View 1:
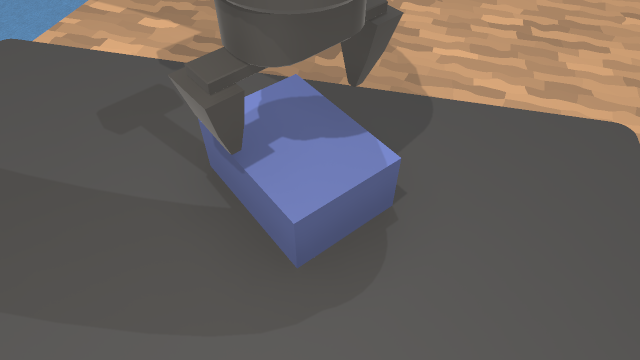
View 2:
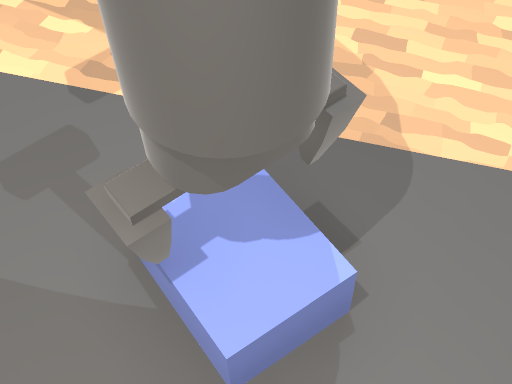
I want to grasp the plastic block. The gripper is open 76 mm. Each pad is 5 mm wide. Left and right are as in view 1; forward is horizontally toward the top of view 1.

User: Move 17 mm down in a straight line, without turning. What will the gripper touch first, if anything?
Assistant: The plastic block
